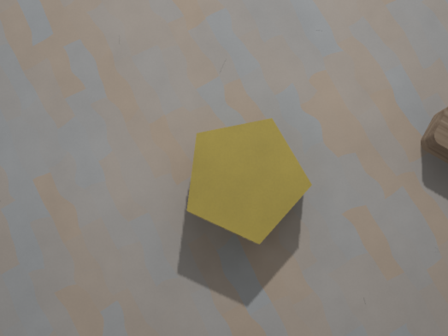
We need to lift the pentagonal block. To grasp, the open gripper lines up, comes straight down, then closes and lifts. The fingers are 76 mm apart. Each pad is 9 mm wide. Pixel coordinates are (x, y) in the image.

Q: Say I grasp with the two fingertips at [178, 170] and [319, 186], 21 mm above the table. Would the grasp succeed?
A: Yes.
